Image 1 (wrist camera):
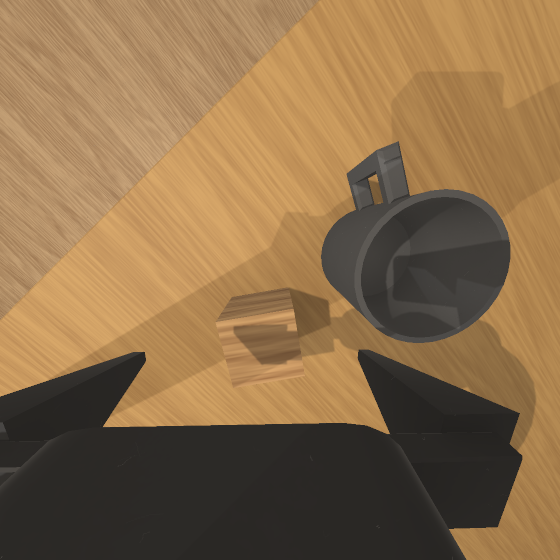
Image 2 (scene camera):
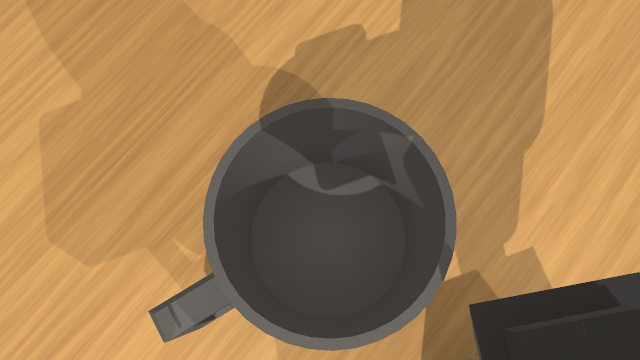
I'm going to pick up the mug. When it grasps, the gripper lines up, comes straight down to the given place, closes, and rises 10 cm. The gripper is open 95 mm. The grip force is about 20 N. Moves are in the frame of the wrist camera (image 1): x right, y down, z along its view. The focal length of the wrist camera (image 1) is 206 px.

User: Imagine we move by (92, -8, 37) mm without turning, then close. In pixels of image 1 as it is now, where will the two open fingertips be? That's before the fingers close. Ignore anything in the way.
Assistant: (332, 321) and (481, 320)

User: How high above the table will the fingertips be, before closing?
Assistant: 66 mm

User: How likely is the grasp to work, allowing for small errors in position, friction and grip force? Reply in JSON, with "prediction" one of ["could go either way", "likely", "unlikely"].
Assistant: {"prediction": "unlikely"}

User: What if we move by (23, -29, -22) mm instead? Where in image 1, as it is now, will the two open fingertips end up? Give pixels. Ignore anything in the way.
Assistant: (171, 294) and (450, 293)

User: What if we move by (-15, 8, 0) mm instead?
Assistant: (112, 374) and (325, 371)

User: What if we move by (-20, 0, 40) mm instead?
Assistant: (155, 332) and (303, 331)

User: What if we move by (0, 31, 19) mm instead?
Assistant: (168, 401) and (344, 398)

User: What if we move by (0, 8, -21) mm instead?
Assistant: (103, 402) and (381, 397)

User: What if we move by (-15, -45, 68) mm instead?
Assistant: (184, 266) and (306, 265)

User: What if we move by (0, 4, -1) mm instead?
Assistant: (144, 366) and (358, 363)

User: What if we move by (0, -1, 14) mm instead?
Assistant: (162, 344) and (348, 342)
